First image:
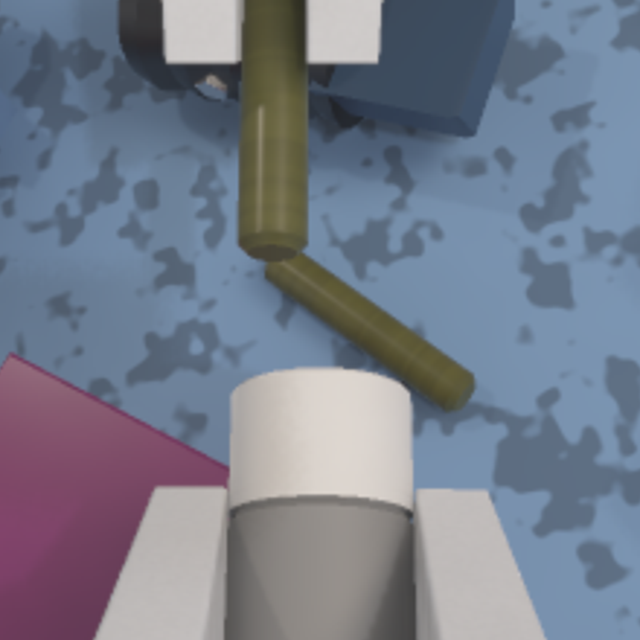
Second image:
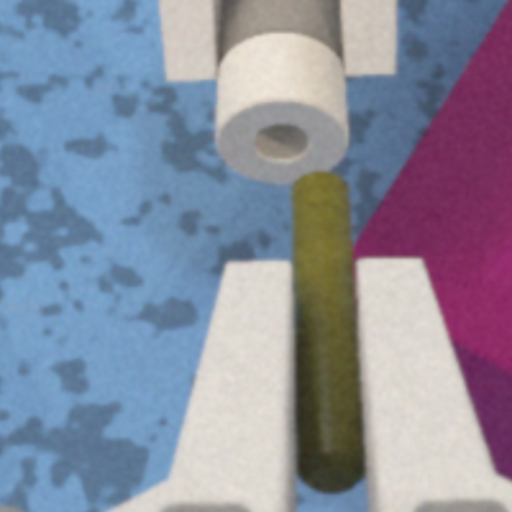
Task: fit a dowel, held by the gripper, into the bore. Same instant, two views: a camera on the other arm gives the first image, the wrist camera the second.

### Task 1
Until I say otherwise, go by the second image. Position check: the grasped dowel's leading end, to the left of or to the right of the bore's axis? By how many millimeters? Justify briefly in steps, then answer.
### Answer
Leading end at [319, 184], bore at [281, 143]
Gap along the axis ≈ 12.7 mm
Pushed straight in, it lands at [317, 108]
Its miss has a component of 36.1 px right
Scale that way ≈ 7.4 px/mm
Offset = 36.1 / 7.4 = 4.9 mm
Final answer: right, 4.9 mm
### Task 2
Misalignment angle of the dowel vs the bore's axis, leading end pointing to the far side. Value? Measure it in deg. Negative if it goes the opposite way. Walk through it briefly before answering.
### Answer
Leading end at [319, 184]
30 mm back along its center line: [328, 397]
If it were straight, that would be at [327, 406]
The difference has a component of 7.9 px to the near side
At about 4.77 px/mm, that's 7.9 / 4.77 = 1.7 mm
Its rear end leans asin(1.7 / 30) = 3° that way, so its leading end points to the far side
Final answer: +3
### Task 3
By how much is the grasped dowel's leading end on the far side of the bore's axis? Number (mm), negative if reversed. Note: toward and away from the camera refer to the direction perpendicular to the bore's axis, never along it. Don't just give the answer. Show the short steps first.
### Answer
The second image: leading end at [319, 184], bore at [281, 143]
The first image: leading end at [272, 253], bore at [321, 394]
Let g be the gap along the axis, d the offset away from the second image's camera, and s the offset to the right in the second image
s ≈ 4.9 mm
In the second image it looks 5.1 mm out along the axis: 0.76 g + 0.65 d - 0.01 s = 5.1
In the first image it looks 14.1 mm out along the axis: 0.96 g - 0.29 d - 0.01 s = 14.1
Solving: g = 12.7 mm, d = -6.9 mm
Final answer: -6.9
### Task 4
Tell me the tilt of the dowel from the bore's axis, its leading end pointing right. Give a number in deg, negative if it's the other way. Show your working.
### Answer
Leading end at [319, 184]
30 mm back along its center line: [328, 397]
If it were straight, that would be at [327, 406]
The difference has a component of 0.8 px right
At about 9.34 px/mm, that's 0.8 / 9.34 = 0.1 mm
Its rear end leans asin(0.1 / 30) = 0° that way
Final answer: 0
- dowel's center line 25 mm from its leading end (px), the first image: [275, 36]
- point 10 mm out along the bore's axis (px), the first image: [321, 302]
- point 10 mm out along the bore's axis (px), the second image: [282, 202]
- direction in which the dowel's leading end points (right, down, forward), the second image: [0.01, -0.63, 0.78]
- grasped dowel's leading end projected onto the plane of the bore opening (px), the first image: [269, 373]
